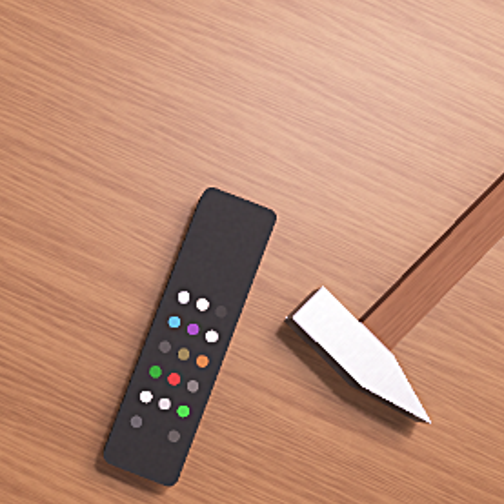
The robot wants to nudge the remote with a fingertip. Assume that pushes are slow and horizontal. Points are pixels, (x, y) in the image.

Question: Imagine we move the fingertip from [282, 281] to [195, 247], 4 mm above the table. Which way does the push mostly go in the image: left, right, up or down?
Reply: left

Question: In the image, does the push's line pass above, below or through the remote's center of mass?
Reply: Above it

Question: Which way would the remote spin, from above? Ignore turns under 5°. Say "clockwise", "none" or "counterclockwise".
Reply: counterclockwise
